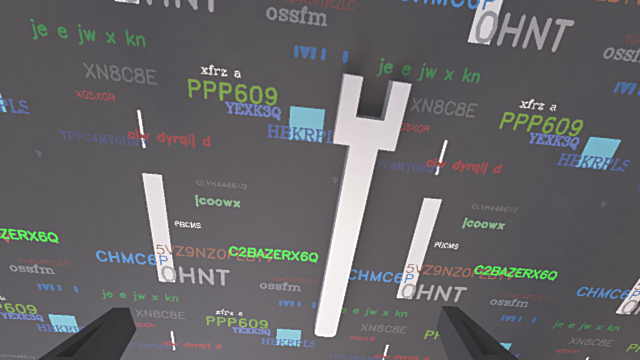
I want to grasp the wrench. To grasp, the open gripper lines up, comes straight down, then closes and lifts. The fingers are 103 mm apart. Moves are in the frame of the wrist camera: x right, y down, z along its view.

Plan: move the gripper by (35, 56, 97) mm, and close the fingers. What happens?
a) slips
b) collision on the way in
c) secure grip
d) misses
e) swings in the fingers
c
